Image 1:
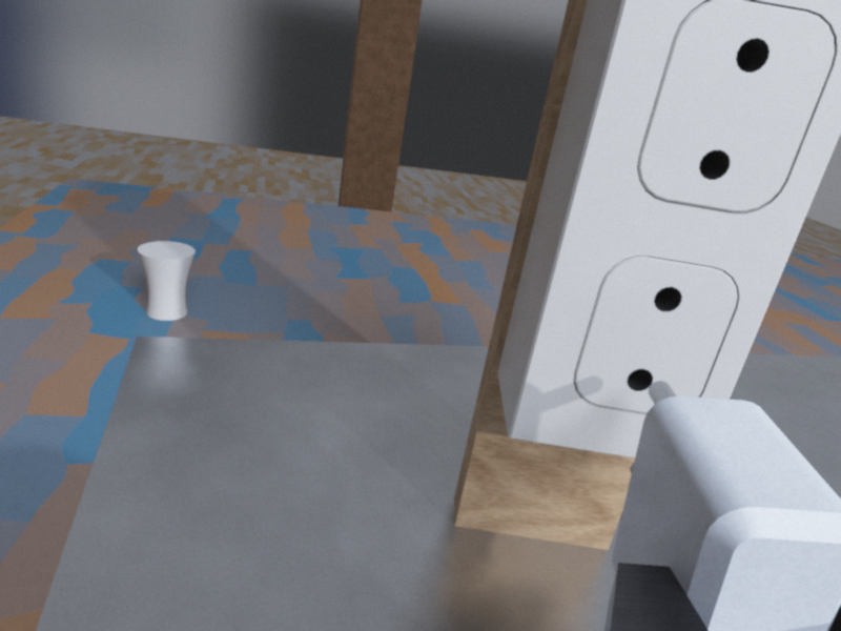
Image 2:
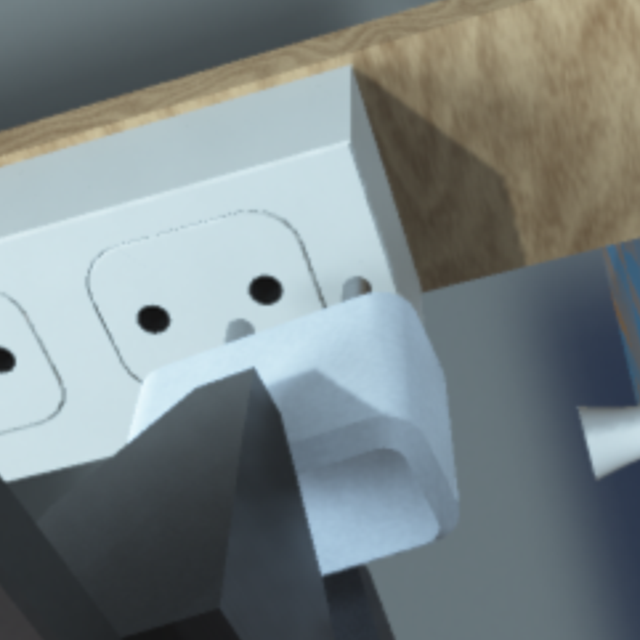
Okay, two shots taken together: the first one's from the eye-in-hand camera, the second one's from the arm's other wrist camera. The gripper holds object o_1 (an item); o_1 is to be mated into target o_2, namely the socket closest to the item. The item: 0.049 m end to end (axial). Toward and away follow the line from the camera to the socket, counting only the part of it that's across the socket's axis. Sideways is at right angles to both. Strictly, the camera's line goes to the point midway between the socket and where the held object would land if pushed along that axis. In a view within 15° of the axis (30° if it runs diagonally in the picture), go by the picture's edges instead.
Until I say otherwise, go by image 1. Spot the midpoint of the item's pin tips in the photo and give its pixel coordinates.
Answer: [648, 429]
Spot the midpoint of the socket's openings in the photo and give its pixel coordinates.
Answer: [653, 340]
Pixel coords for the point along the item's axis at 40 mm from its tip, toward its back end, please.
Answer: [731, 585]
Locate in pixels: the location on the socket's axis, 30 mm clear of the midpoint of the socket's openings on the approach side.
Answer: [709, 420]
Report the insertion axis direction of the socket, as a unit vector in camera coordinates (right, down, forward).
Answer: [0.05, -0.39, 0.92]
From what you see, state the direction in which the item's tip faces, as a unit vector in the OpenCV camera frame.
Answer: [0.05, -0.39, 0.92]
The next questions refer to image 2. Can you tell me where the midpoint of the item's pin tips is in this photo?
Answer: [298, 308]
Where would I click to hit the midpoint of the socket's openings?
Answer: [209, 305]
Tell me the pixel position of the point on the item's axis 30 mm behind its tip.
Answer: [288, 431]
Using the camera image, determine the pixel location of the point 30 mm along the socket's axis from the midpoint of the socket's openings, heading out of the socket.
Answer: [187, 419]
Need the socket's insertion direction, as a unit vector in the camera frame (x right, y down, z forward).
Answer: [0.02, -0.54, 0.84]
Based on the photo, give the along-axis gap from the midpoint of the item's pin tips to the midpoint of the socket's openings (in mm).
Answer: 9.6 mm
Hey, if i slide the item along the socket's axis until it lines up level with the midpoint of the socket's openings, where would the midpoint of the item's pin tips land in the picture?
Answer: [300, 276]
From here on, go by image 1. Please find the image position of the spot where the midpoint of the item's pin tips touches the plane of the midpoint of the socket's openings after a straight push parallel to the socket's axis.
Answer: [635, 404]
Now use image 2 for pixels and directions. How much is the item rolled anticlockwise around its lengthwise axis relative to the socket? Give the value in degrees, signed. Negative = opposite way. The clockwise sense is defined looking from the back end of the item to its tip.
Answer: 6
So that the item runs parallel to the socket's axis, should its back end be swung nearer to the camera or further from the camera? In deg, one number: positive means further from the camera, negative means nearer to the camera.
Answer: 0
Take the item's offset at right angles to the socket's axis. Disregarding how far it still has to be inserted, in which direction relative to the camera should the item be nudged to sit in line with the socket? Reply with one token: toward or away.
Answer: away
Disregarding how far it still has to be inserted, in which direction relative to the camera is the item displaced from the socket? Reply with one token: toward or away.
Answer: toward
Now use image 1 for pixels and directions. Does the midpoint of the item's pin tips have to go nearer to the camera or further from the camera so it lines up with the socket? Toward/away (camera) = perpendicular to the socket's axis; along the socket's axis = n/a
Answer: Nearer
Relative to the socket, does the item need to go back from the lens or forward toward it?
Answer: Forward toward the lens, 11.9 mm.
